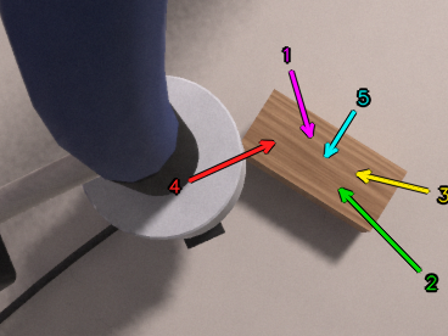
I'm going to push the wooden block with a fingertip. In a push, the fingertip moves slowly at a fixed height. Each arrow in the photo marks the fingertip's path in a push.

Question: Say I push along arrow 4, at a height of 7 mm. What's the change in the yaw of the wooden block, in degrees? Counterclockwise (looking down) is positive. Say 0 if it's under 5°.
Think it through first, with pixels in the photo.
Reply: The push goes from (190, 180) to (272, 143).
In the photo, it goes mostly right.
The center of mass is at (319, 163).
The push's line passes above the center of mass.
Pushing right, above the center of mass, turns it clockwise.
Answer: -22
